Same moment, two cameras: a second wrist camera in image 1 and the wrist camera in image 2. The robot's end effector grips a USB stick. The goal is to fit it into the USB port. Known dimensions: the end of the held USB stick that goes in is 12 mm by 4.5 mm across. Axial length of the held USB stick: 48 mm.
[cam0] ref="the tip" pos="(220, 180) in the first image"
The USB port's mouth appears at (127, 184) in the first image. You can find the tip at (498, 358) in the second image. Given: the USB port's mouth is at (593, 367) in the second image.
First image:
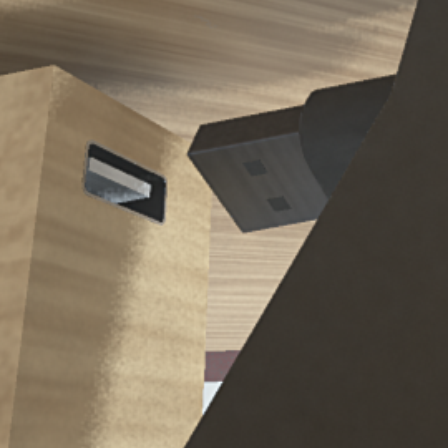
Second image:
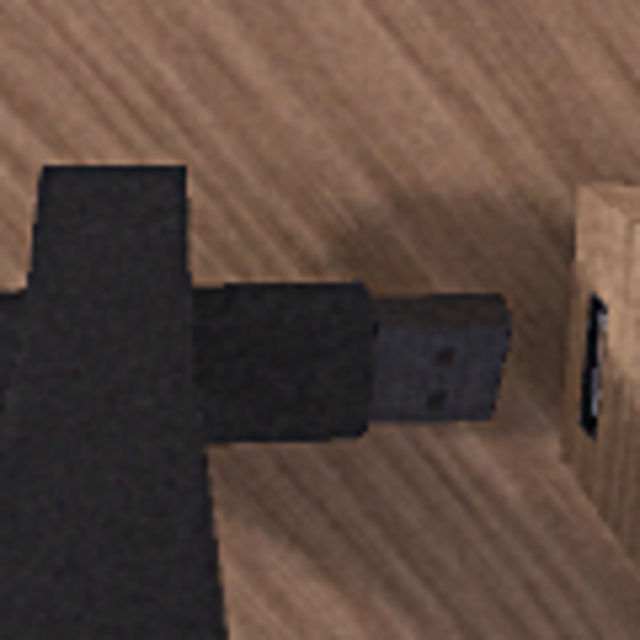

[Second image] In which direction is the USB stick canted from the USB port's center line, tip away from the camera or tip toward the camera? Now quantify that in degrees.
0°
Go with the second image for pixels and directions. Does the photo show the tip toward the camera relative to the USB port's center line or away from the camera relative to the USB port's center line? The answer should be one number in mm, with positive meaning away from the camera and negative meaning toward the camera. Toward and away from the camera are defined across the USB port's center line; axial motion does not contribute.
-1.3
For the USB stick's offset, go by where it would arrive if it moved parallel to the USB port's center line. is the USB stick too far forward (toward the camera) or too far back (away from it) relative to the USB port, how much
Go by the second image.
too far forward, 1.3 mm
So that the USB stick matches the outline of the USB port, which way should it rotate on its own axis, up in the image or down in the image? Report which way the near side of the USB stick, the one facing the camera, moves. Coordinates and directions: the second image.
up
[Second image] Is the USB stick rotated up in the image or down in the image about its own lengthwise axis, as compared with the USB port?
down
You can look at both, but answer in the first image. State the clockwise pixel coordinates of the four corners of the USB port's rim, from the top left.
(88, 141), (166, 179), (163, 223), (83, 190)
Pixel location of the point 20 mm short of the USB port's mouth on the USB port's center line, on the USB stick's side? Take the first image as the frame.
(314, 148)
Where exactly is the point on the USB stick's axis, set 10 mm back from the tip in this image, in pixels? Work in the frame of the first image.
(313, 163)
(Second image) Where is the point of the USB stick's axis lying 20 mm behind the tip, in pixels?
(275, 364)
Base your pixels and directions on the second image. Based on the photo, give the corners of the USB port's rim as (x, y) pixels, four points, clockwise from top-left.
(590, 293), (607, 308), (594, 442), (579, 422)
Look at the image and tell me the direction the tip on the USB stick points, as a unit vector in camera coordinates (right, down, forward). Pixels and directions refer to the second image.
[1.00, -0.02, 0.00]
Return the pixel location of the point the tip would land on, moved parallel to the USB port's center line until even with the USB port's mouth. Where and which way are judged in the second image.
(597, 357)
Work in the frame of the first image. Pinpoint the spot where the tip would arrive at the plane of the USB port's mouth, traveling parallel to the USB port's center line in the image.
(134, 196)
